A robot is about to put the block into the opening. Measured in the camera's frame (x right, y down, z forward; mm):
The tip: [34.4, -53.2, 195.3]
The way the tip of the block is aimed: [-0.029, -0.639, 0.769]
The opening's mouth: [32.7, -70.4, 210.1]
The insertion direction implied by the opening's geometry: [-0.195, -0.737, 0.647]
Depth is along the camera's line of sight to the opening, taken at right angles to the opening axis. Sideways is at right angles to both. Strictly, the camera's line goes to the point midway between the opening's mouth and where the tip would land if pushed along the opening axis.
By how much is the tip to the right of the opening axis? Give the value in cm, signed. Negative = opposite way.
-0.25

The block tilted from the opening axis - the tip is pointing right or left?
Right

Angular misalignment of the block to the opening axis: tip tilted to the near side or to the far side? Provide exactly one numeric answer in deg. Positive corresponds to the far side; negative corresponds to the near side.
+13
